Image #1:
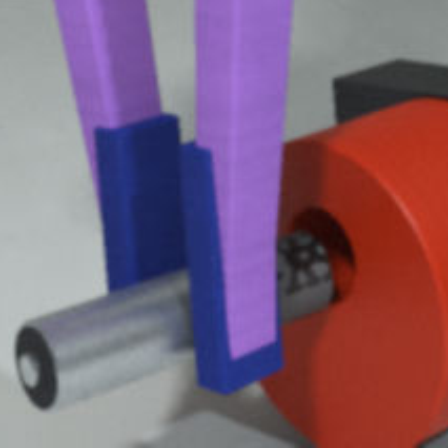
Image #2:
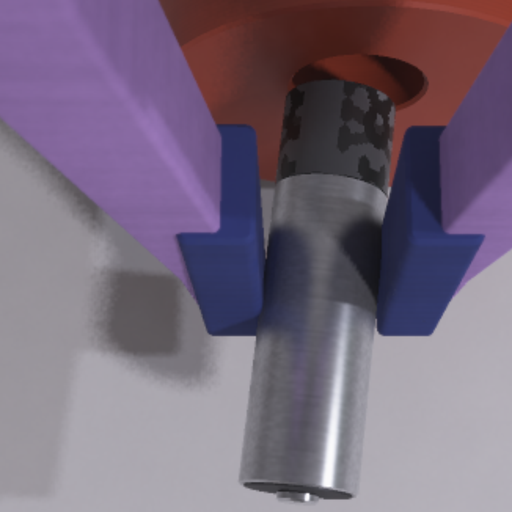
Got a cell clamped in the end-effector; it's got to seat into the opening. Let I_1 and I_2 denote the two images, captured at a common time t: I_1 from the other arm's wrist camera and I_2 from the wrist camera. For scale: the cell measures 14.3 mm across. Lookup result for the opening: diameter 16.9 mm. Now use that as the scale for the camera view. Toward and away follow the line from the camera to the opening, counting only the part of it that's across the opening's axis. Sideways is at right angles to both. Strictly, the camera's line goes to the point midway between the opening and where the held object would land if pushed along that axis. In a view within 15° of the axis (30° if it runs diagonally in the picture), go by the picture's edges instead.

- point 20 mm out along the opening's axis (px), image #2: (360, 238)
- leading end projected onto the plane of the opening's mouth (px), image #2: (340, 97)
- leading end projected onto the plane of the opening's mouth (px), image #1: (313, 269)
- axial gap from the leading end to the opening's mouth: 1 mm
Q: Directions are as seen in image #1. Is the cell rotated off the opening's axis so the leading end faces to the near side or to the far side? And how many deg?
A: near side, 6°
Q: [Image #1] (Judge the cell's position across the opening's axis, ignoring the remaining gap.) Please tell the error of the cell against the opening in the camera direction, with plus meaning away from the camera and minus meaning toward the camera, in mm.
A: +3 mm
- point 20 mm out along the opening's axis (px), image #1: (227, 294)
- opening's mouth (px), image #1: (320, 256)
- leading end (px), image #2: (340, 103)
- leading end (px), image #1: (309, 271)
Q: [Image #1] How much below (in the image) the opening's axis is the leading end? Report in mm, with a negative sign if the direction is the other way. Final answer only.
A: +2
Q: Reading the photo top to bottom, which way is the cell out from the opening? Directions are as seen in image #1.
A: Toward the bottom
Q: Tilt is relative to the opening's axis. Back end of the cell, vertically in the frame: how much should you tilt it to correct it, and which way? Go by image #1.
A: 3°, down
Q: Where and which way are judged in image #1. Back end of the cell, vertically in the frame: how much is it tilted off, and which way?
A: 3°, up
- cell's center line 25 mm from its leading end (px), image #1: (181, 316)
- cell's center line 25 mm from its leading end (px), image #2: (320, 288)
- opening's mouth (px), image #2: (357, 87)
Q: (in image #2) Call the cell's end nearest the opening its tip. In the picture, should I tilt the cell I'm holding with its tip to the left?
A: Yes
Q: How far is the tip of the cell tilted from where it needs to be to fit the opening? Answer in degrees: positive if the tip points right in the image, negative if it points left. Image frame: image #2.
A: +6°
